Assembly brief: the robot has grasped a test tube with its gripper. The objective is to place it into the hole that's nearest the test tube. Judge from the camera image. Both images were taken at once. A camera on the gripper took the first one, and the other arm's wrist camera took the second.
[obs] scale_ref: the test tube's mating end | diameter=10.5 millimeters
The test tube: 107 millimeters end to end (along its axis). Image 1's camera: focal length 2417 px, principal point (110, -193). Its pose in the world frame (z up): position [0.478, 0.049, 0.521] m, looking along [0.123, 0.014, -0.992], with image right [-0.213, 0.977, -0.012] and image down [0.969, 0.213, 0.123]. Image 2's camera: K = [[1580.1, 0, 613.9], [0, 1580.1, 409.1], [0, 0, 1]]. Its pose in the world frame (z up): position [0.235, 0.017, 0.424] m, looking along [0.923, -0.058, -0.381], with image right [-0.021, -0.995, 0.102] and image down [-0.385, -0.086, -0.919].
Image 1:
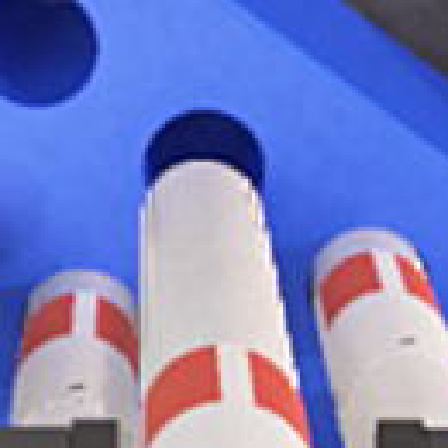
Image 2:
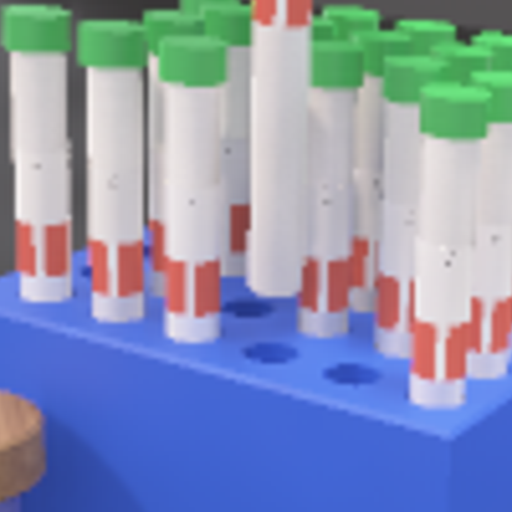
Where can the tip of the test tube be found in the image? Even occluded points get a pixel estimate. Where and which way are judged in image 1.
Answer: (201, 219)
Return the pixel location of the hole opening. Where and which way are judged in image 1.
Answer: (203, 168)
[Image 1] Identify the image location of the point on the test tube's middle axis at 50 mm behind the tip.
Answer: (220, 410)
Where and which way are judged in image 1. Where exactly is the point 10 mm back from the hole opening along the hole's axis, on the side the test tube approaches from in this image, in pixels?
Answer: (206, 199)
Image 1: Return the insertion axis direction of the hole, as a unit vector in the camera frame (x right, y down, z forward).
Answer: [0.01, -0.12, 0.99]
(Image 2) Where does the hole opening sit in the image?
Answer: (271, 352)
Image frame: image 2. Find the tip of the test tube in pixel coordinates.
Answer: (275, 288)
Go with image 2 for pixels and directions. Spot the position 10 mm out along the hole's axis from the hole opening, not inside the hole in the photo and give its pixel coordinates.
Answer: (272, 306)
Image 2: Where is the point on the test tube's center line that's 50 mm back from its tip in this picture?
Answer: (281, 36)
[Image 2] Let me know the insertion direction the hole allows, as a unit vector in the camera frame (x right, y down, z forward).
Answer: [-0.10, 0.92, 0.38]
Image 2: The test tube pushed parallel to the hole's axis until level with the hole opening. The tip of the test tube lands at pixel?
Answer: (274, 351)
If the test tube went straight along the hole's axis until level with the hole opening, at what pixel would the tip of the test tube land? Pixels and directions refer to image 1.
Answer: (197, 176)
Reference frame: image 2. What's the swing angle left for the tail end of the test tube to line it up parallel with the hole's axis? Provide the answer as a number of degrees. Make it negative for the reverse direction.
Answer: 0
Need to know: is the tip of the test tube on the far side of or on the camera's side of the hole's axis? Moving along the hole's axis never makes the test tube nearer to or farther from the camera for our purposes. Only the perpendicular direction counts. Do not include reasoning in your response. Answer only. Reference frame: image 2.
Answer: far side
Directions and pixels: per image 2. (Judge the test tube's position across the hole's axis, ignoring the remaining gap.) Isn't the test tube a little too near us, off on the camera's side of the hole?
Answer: No
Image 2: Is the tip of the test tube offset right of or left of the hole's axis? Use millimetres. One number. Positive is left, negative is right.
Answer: -0.5
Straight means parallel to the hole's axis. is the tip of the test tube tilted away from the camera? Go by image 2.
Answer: yes
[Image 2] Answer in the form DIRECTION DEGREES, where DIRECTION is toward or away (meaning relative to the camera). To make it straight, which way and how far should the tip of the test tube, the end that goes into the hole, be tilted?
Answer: toward 3
